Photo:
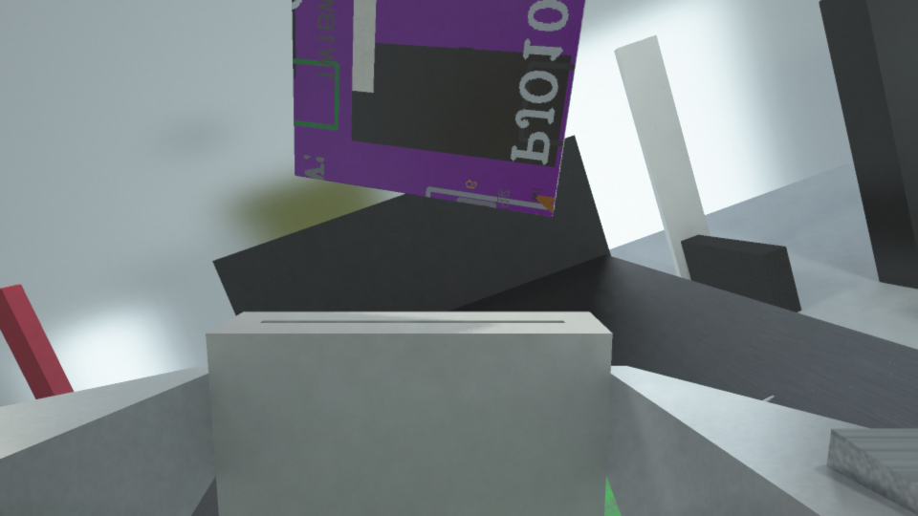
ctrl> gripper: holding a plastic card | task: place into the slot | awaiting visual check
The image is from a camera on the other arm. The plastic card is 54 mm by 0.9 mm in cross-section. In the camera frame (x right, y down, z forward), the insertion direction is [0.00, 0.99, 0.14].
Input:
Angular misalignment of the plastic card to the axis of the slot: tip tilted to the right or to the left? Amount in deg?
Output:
4° left

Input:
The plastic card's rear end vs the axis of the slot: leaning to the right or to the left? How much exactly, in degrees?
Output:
4° right

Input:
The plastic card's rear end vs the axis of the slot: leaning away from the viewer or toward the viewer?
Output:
Toward

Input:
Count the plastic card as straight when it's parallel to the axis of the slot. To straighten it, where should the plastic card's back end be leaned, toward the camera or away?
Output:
It should be leaned away from the camera.

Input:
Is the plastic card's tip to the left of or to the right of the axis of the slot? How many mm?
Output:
0 mm

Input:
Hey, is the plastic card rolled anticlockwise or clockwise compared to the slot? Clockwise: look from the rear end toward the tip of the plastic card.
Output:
Clockwise

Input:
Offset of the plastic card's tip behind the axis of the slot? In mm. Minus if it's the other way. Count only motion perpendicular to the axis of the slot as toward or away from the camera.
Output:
10

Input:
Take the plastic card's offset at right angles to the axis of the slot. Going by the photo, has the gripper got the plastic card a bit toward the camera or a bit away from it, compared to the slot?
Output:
A bit away from the camera, 10 mm.

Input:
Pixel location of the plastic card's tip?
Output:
(413, 194)

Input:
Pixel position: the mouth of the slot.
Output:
(413, 321)

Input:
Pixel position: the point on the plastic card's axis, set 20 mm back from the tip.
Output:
(420, 85)

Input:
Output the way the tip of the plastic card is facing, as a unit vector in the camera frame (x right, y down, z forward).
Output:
[-0.09, 0.95, 0.31]

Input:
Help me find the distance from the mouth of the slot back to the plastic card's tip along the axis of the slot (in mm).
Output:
23

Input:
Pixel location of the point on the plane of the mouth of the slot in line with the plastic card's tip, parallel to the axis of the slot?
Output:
(415, 309)
